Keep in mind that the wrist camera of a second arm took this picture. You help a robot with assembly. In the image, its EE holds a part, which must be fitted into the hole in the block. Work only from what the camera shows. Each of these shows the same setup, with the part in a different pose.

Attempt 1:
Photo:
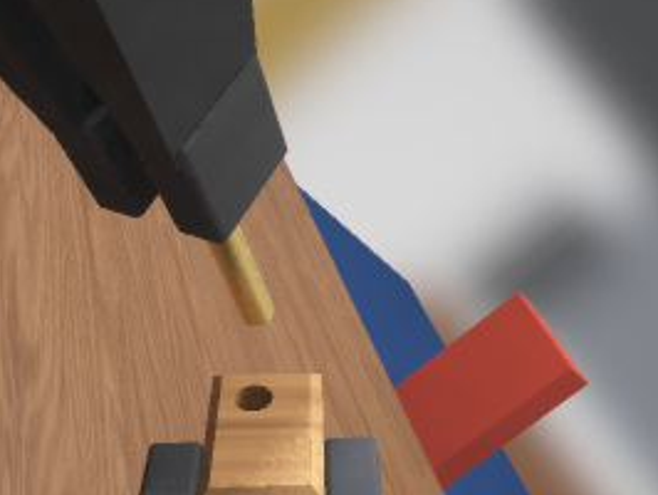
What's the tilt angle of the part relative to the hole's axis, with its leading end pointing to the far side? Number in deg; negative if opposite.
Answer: 4
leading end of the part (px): (259, 316)
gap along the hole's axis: 8 mm

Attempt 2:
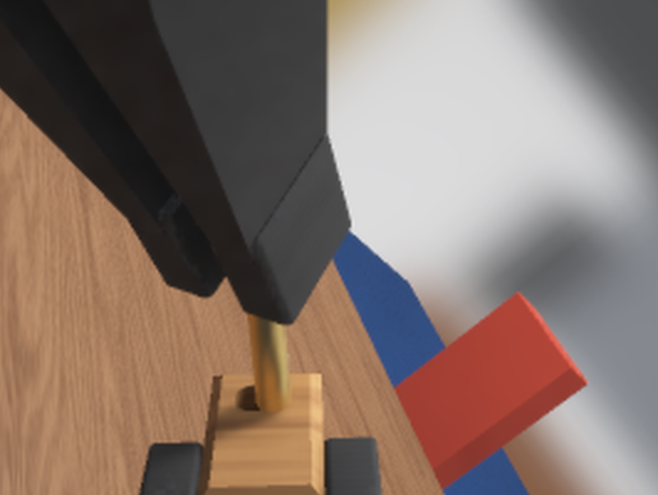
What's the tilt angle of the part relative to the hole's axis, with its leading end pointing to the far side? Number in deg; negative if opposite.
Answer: -2
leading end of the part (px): (274, 403)
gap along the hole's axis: 0 mm

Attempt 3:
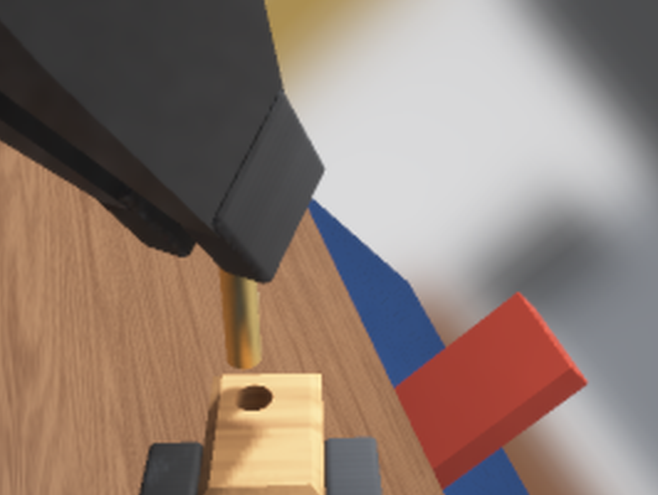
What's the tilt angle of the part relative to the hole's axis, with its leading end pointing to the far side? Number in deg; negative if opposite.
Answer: -1
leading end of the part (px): (244, 360)
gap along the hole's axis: 6 mm

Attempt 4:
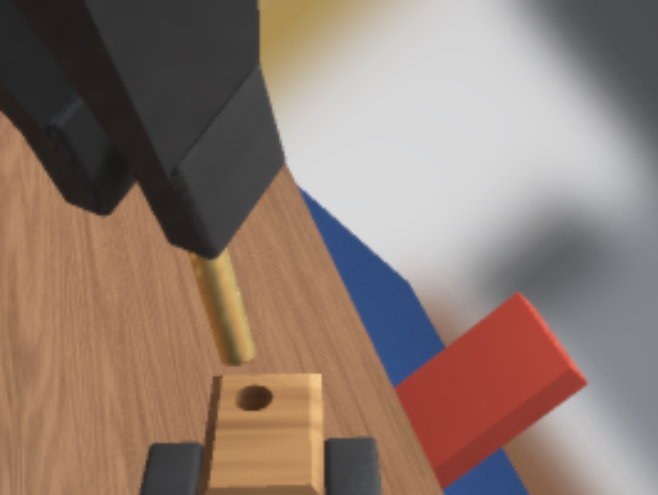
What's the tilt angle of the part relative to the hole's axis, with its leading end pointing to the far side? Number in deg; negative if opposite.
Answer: -13
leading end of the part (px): (238, 359)
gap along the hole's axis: 10 mm

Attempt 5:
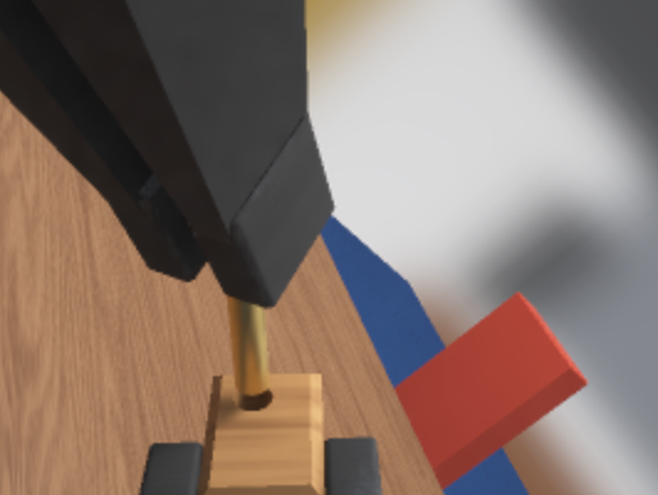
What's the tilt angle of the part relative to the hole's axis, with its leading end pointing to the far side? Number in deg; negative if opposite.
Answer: 0
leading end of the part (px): (252, 386)
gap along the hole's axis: 3 mm

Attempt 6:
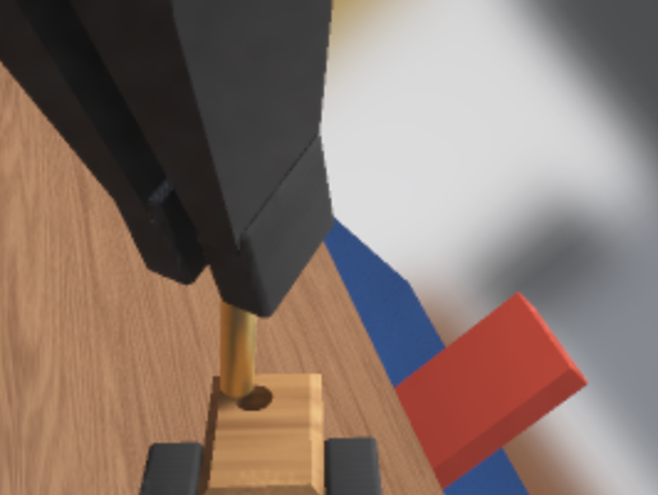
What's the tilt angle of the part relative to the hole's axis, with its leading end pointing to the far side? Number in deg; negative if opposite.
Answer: 1
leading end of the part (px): (236, 388)
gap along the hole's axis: 1 mm
